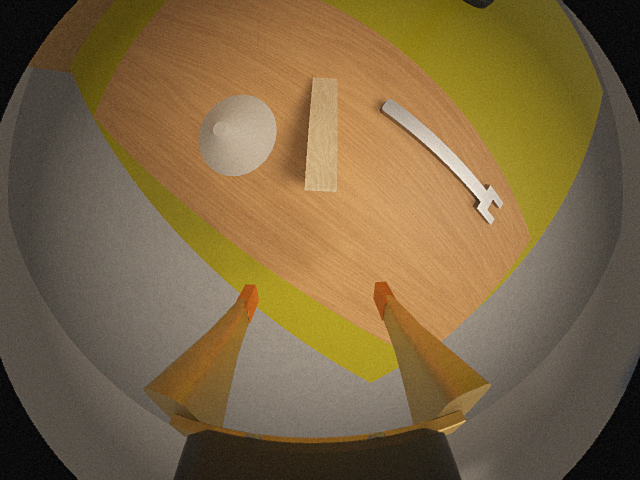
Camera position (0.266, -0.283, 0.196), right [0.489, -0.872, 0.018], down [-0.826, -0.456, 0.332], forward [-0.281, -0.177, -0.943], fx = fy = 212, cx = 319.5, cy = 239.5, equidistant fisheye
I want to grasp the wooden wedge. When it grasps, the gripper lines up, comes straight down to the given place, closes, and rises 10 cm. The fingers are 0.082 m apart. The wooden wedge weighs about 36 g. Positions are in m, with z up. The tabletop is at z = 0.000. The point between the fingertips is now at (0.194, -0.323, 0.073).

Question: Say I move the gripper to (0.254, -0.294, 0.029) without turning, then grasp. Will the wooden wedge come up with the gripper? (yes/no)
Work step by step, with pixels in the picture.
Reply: Open fingertips: (269, 190) and (371, 188)
Their height above the table: 0.029 m
Way in: clear.
The fingers overlap it by 0.020 m from their tips.
Width at the pads: 0.022 m
Once gripped, the pads press on it head-on.
Weight: about 36 g
Center of mass: (322, 144), 0.035 m horizontally from the middle of where it's gripped
The pads can hold that.
Answer: yes

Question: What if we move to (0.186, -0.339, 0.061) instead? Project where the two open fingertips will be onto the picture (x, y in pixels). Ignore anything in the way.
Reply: (276, 300) and (380, 297)

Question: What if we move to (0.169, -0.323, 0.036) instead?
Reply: (257, 290) and (347, 289)
